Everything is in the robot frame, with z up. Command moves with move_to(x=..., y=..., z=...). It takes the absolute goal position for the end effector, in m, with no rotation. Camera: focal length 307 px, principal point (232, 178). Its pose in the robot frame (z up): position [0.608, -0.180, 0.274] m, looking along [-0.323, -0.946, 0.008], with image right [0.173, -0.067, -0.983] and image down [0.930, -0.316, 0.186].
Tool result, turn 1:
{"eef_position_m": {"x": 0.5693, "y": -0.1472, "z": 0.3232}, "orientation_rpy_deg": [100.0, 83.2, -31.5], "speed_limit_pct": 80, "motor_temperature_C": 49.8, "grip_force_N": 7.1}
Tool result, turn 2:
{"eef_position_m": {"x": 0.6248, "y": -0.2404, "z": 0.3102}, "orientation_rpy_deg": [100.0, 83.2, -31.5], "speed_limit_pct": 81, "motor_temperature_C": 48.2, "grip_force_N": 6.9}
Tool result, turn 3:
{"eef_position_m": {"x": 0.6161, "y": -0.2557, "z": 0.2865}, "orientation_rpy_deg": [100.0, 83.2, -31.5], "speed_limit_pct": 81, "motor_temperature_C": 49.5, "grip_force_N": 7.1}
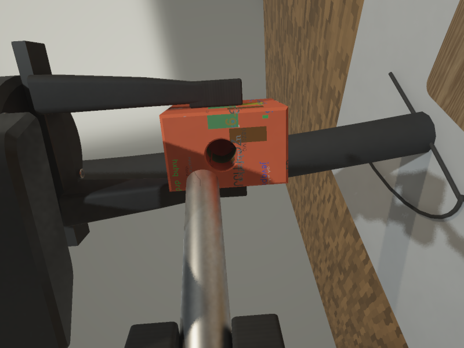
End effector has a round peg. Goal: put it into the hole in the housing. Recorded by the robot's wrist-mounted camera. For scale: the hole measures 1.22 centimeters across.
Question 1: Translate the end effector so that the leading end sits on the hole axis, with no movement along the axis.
move_to(x=0.6108, y=-0.2514, z=0.2781)

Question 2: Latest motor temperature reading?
49.5 C
